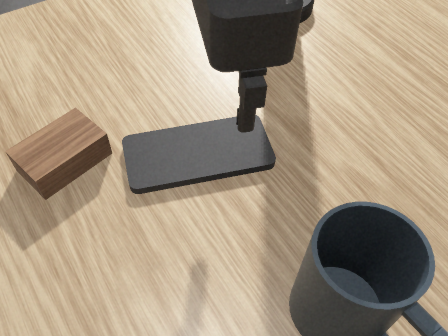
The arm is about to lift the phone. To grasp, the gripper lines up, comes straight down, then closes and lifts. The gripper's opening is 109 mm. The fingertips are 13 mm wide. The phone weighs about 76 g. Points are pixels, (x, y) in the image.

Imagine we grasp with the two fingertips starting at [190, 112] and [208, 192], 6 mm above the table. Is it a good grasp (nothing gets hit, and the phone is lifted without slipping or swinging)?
Yes.
